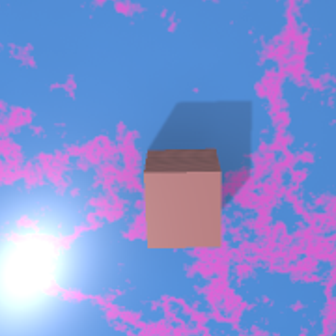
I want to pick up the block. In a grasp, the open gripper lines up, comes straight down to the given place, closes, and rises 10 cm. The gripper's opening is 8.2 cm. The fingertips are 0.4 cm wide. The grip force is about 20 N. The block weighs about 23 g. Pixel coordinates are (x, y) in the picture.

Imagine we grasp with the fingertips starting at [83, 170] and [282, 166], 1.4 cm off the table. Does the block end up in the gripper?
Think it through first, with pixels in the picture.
Way in: clear.
The fingers overlap it by 1.2 cm from their tips.
Width at the pads: 2.9 cm
Once gripped, the pads press on it head-on.
Weight: about 23 g
Center of mass: [182, 196], 1.3 cm horizontally from the middle of where it's gripped
The pads can hold that.
Answer: Yes.
